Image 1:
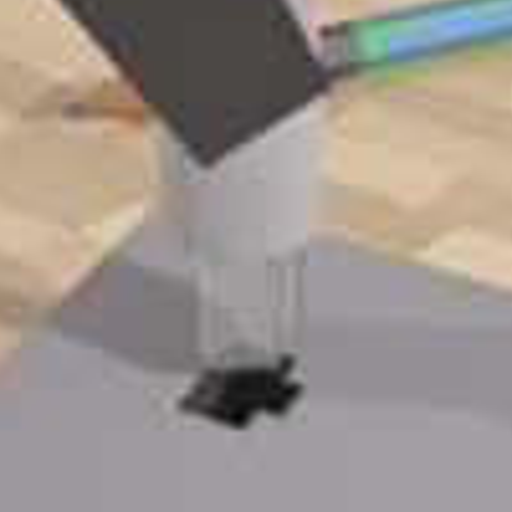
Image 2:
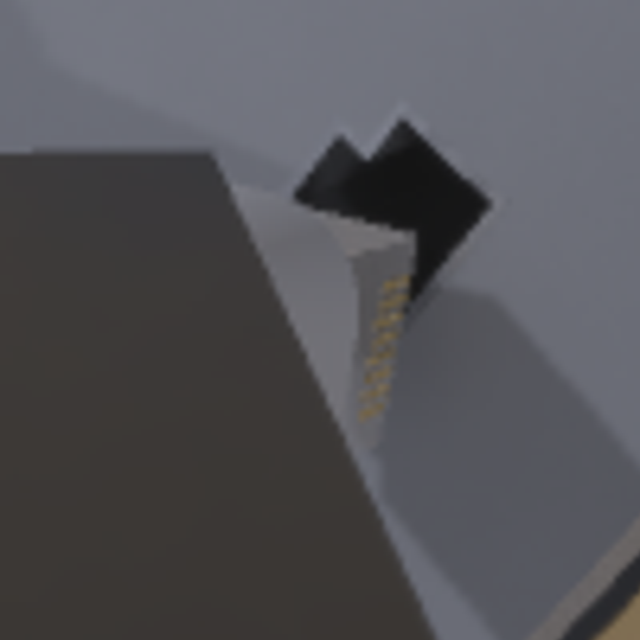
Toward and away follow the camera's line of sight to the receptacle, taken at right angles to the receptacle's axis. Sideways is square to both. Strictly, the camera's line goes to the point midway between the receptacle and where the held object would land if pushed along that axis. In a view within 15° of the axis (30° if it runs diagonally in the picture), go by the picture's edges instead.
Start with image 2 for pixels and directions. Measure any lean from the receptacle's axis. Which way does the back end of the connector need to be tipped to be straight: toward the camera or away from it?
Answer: The back end needs to be tipped away from the camera.
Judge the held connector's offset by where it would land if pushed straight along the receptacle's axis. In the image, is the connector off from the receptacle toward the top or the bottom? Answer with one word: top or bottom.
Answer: bottom
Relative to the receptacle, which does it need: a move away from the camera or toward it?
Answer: toward
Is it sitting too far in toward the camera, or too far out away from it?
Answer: Too far out away from it
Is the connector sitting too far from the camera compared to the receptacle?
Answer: Yes
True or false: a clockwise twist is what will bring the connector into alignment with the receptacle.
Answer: True
